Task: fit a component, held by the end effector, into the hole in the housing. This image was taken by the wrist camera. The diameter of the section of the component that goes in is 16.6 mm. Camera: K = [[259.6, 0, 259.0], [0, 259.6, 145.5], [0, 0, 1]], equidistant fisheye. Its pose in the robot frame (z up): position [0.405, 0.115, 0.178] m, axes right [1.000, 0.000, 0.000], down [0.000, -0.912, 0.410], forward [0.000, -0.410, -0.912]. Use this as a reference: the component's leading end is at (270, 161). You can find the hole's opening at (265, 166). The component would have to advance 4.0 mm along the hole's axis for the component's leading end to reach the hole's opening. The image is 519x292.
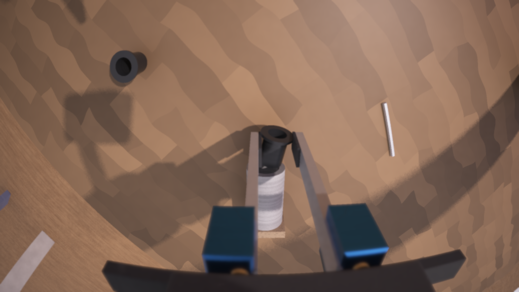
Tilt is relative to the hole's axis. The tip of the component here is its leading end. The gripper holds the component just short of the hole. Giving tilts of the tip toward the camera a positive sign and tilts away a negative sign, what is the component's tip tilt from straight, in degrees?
-7°

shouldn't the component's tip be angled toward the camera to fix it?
yes

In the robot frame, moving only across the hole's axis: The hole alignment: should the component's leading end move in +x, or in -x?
-x

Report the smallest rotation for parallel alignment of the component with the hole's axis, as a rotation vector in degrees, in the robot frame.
[-8, 0, 11]

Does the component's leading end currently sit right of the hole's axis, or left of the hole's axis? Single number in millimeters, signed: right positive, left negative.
3.1

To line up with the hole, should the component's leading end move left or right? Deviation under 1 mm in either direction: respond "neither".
left

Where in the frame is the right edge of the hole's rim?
(277, 167)

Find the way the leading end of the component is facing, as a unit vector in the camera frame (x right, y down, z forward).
[-0.19, 0.83, 0.52]

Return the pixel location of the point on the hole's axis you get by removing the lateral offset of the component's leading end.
(265, 161)

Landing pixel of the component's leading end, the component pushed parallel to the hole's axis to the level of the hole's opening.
(270, 165)
